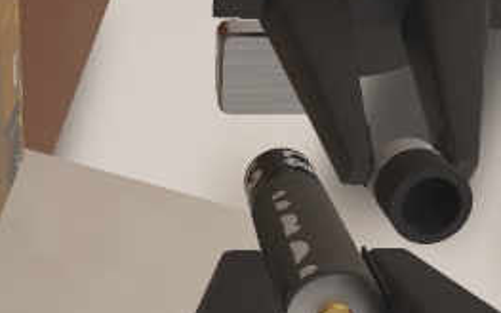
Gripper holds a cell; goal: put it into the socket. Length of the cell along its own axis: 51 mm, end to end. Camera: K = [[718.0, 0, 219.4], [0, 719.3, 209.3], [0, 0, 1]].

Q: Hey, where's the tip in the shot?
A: [279, 181]
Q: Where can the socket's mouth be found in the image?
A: [431, 206]
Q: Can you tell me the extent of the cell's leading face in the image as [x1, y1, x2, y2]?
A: [243, 147, 314, 214]
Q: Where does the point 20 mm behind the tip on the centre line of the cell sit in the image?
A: [296, 223]
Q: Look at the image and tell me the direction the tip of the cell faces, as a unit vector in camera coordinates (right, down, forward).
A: [-0.07, -0.40, 0.91]
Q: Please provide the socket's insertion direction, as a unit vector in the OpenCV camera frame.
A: [-0.07, -0.40, 0.91]
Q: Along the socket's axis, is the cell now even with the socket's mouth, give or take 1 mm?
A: No
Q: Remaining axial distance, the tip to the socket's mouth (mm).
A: 25.4 mm
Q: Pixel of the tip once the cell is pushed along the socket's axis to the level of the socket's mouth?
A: [263, 141]
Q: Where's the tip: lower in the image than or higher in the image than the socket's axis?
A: Higher
